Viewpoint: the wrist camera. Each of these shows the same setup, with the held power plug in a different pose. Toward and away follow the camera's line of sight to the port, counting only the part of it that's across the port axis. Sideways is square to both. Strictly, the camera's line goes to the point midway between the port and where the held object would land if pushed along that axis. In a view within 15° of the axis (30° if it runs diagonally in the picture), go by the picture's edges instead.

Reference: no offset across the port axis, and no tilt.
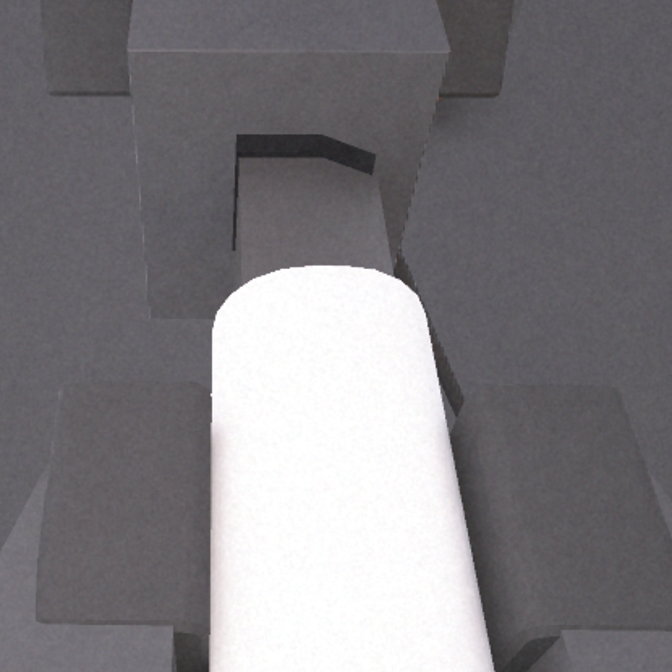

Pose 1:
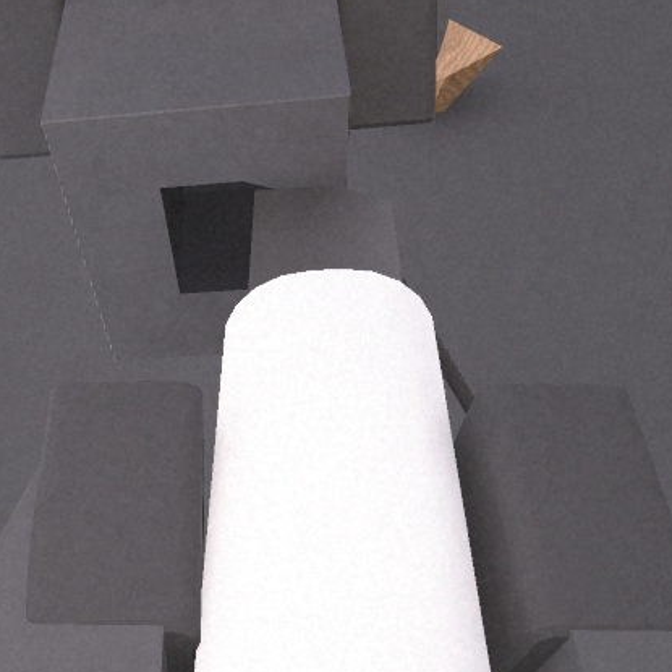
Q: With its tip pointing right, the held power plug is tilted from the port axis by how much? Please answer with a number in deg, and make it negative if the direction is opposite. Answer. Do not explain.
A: +2.9
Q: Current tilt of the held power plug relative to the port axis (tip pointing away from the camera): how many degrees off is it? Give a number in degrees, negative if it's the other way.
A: +7.4
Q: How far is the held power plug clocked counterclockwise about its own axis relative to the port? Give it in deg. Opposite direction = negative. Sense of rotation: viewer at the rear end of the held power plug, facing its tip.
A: +1.0
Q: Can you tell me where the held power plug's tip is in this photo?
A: [323, 246]
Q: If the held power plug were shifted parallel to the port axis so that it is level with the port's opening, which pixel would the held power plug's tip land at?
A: [322, 237]
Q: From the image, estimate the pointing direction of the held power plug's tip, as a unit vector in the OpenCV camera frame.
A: [0.08, -0.74, 0.67]

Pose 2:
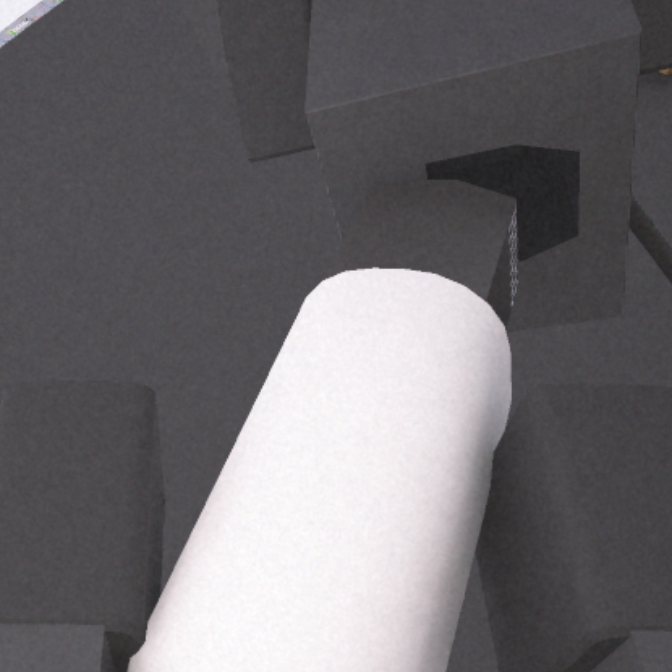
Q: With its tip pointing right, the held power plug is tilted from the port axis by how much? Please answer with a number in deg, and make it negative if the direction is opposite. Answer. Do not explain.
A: +14.8
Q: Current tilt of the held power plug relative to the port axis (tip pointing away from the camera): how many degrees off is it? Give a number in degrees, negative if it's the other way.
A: +7.5
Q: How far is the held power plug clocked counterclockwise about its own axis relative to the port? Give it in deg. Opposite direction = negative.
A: -1.7
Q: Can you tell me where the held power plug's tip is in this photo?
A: [447, 241]
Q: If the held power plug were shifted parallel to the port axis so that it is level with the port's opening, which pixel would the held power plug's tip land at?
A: [445, 218]
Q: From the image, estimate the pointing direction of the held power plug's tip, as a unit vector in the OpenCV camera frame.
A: [0.39, -0.73, 0.56]

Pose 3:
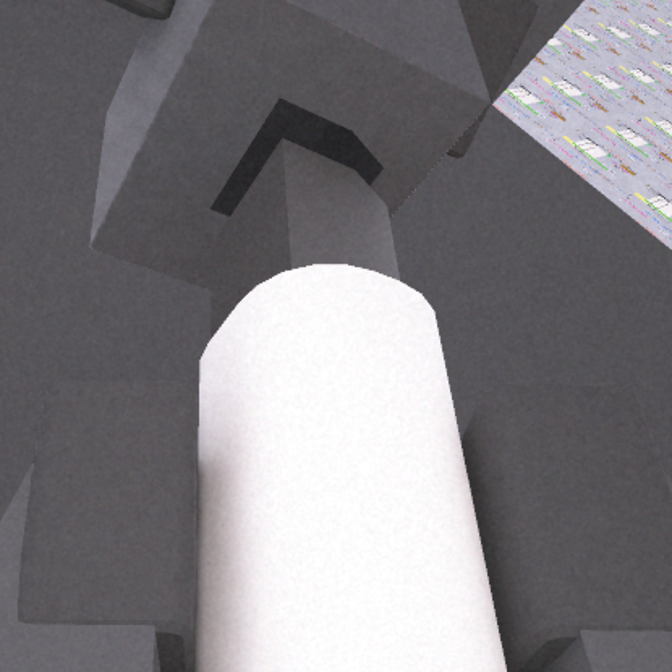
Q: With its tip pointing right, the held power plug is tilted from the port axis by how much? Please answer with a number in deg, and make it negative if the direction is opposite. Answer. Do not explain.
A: +0.2
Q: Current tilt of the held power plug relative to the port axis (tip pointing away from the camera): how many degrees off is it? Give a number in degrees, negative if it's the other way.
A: -0.2
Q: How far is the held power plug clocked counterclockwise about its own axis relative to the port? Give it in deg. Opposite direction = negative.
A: 0.0
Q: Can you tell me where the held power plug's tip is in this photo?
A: [302, 216]
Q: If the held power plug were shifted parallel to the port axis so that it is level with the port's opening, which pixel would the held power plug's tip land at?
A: [299, 180]
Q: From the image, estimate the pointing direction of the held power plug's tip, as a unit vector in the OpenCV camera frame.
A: [0.01, -0.82, 0.58]

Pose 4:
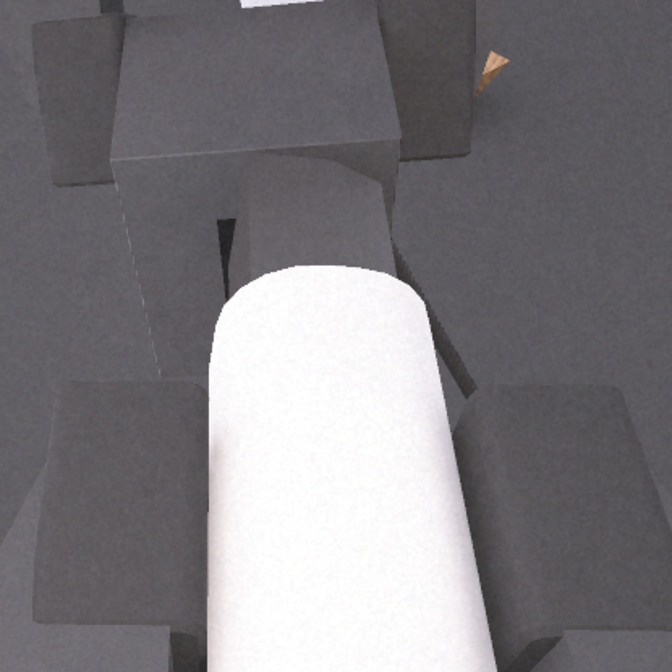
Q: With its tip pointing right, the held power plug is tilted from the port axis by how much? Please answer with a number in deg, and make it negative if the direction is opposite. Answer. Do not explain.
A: 0.0
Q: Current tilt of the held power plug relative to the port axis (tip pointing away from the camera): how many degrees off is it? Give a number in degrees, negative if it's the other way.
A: 0.0
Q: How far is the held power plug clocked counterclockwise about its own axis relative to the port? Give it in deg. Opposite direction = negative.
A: -11.2
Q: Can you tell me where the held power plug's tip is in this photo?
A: [302, 216]
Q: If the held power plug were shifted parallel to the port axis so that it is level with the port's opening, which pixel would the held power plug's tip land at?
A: [301, 200]
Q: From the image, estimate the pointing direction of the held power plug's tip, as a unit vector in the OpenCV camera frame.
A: [0.01, -0.82, 0.58]

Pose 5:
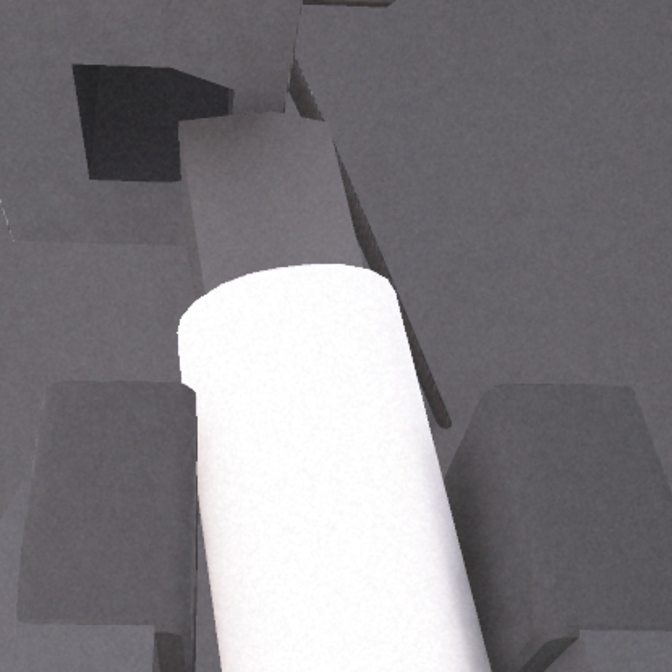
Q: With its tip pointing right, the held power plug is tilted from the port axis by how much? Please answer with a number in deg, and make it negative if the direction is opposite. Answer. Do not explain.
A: -8.7
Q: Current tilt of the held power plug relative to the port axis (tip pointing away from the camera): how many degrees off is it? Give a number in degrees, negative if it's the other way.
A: 0.0
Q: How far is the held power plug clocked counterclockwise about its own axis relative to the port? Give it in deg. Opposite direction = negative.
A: +1.9
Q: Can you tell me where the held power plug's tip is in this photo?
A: [250, 166]
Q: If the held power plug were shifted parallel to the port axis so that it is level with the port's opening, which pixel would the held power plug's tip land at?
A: [250, 149]
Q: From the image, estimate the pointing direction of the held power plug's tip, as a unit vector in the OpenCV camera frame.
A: [-0.13, -0.92, 0.37]

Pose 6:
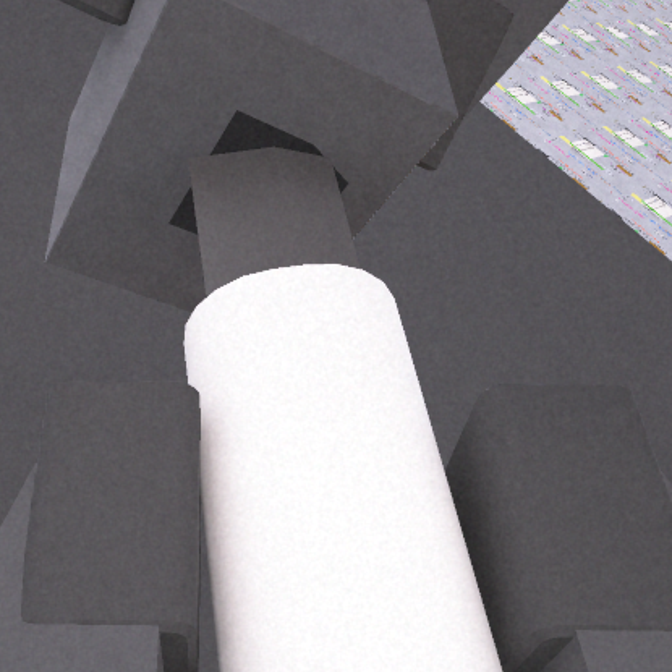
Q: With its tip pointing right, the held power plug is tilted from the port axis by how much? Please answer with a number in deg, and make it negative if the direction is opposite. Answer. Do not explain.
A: -6.0
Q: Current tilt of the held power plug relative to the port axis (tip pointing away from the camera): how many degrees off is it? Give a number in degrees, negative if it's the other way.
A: -3.5
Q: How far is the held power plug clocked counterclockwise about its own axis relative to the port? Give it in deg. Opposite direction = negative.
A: +31.4
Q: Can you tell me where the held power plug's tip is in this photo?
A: [261, 205]
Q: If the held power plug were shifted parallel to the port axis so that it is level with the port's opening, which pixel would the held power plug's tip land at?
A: [261, 196]
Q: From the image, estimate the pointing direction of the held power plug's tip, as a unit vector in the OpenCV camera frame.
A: [-0.10, -0.84, 0.53]
